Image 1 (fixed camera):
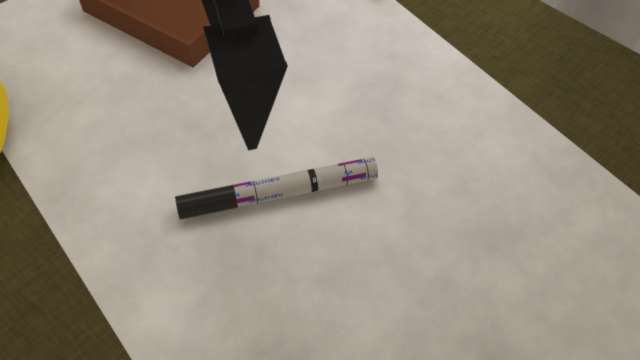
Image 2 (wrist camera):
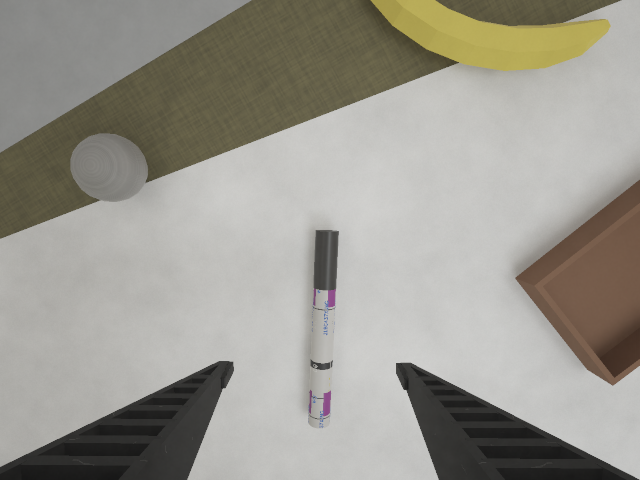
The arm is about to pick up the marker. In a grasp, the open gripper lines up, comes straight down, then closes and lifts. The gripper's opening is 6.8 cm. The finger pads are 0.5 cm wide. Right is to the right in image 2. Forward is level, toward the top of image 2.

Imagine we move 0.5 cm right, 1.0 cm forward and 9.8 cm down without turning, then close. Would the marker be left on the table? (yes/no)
yes
